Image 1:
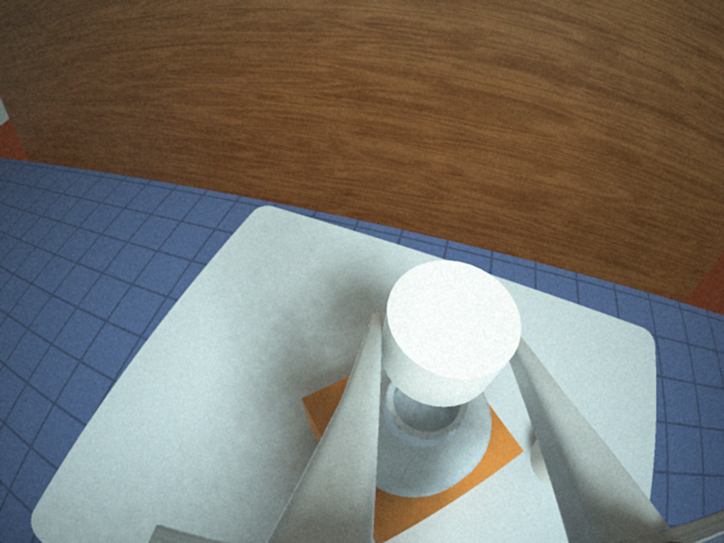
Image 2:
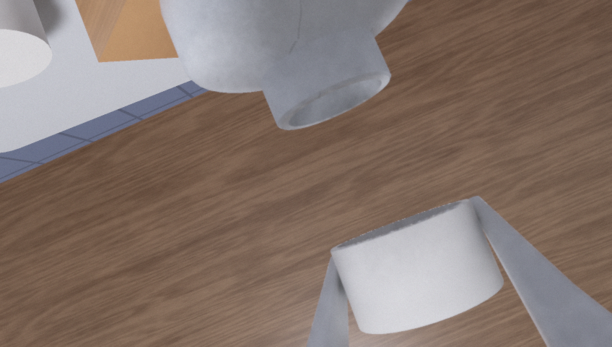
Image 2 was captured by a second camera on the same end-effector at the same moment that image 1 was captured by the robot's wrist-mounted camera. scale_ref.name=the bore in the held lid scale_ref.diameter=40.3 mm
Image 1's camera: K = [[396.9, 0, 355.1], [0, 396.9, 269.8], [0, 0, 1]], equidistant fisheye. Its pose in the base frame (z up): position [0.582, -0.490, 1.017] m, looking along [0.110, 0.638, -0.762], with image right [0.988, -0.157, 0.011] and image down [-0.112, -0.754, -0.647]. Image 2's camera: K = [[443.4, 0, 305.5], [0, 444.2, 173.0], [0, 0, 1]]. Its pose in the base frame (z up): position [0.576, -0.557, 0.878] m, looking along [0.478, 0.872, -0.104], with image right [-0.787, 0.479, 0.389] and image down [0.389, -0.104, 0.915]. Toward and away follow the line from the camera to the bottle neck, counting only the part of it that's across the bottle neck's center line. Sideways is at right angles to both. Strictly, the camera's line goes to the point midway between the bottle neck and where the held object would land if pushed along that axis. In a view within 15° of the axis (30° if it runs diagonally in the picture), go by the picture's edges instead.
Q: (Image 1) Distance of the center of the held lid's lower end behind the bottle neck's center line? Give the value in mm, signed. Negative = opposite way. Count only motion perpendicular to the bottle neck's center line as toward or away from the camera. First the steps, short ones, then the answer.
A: Image 1: leading end at (439, 350), bottle neck at (427, 399)
Image 2: leading end at (397, 224), bottle neck at (334, 104)
Let g be the gap along the axis, d the offset away from image 1's camera, and s the offset to the right in image 1
s ≈ -3.3 mm
In image 1 it looks 18.5 mm out along the axis: 0.41 g + 0.91 d + 0.02 s = 18.5
In image 2 it looks 41.5 mm out along the axis: 0.98 g + 0.21 d - 0.05 s = 41.5
Solving: g = 41.8 mm, d = 1.5 mm
=> 1.5
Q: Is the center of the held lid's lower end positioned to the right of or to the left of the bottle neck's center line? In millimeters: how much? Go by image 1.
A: Left, 3.3 mm
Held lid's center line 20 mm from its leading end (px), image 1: (452, 322)
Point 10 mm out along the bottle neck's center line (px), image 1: (431, 391)
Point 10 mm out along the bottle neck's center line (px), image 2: (347, 133)
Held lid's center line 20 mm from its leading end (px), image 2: (422, 286)
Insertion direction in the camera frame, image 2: [-0.39, -0.92, 0.10]
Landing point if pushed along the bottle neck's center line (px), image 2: (343, 102)
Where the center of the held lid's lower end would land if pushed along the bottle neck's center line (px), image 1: (422, 393)
